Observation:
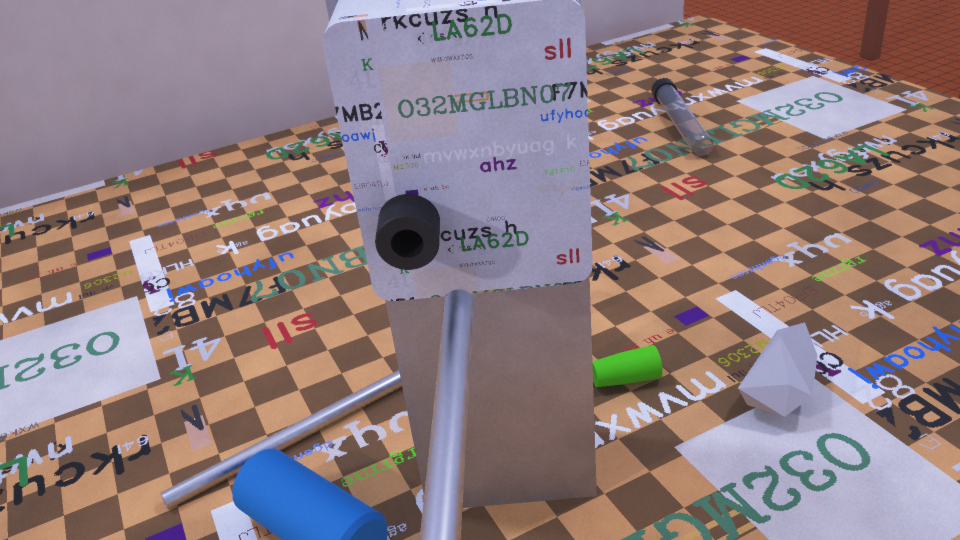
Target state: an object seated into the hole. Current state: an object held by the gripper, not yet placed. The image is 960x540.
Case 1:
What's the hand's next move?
Swing the object's rear end 3 degrees right, pivoting on its tip. Move the object 14 mm left and 17 mm toward the camera. Then guide it straight in.
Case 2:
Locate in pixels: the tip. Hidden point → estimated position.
(459, 301)
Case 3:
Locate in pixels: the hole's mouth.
(407, 243)
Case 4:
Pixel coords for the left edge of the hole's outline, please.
(390, 243)
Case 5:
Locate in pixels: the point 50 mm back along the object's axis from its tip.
(448, 431)
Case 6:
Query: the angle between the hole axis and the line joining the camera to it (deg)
31 degrees
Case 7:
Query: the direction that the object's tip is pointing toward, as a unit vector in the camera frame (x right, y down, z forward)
[0.03, -0.55, 0.83]
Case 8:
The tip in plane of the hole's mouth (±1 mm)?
yes
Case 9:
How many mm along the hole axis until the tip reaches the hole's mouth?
0 mm
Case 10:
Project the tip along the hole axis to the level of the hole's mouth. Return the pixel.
(459, 300)
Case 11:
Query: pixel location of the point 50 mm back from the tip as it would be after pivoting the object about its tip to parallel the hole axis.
(460, 431)
